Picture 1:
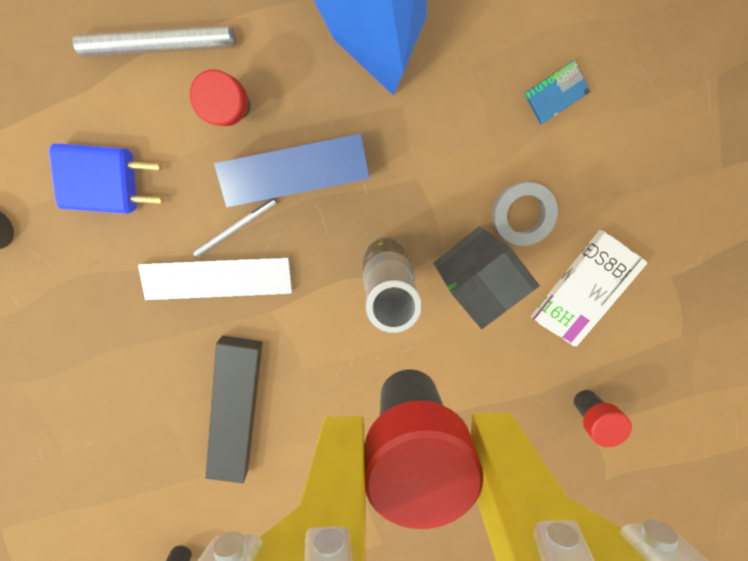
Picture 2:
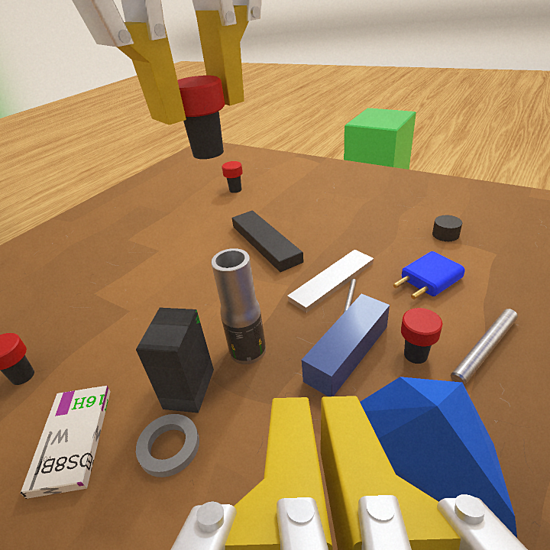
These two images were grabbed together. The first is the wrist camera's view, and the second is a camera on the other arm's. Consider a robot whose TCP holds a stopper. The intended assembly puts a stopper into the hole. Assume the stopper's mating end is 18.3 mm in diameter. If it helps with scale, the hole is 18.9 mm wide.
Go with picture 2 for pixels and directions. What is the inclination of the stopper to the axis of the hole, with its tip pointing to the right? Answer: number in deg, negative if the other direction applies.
0
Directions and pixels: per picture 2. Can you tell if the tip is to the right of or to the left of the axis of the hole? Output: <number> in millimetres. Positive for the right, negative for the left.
-0.6
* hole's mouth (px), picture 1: (393, 307)
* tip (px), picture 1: (408, 394)
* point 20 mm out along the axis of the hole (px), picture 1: (396, 325)
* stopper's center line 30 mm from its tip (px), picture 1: (421, 467)
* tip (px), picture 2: (208, 153)
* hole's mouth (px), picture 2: (230, 259)
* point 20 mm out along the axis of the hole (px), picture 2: (225, 232)
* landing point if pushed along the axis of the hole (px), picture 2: (229, 258)
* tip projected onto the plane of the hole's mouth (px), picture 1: (394, 309)
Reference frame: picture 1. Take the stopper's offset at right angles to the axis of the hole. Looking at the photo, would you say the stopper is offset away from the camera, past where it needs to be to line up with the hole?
Yes
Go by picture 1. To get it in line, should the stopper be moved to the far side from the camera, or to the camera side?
To the camera side, 1.1 mm.
